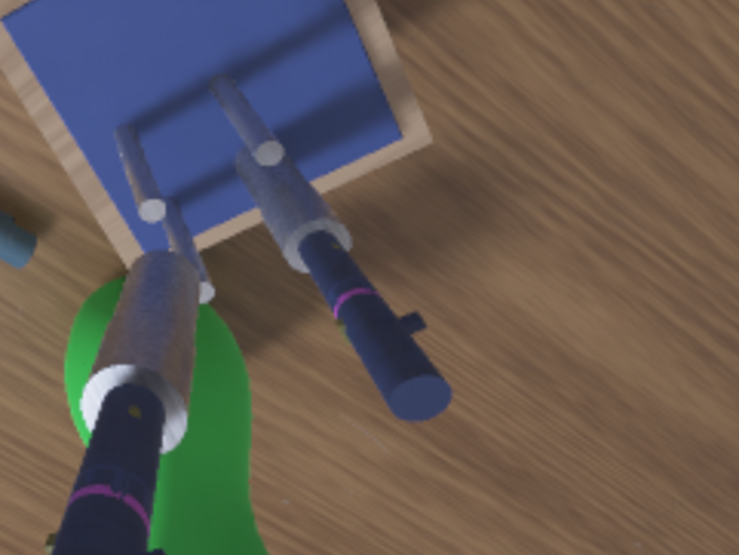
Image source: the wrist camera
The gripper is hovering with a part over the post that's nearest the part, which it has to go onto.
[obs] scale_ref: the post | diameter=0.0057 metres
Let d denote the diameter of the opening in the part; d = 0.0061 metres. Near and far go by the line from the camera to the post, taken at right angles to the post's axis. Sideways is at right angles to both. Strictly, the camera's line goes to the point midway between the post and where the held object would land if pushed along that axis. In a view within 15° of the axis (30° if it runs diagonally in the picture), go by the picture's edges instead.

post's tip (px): (152, 210)
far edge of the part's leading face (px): (172, 314)
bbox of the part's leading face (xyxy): [127, 248, 201, 315]
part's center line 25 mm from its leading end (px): (147, 351)
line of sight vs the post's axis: 32°
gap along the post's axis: 29.7 mm
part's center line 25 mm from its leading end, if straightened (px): (196, 381)
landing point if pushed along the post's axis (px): (136, 199)

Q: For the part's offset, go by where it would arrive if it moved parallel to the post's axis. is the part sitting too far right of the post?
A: no

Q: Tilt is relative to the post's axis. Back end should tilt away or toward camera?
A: away

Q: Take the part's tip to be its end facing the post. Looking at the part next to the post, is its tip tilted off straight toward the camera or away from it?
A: Its tip is tilted off away from the camera.

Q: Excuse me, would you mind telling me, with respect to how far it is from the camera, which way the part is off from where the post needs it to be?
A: Too near the camera

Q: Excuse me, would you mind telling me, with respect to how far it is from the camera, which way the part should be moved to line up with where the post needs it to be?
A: Farther from the camera

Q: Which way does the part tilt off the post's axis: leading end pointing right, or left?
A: right

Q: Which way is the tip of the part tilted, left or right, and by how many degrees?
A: Right, 12 degrees
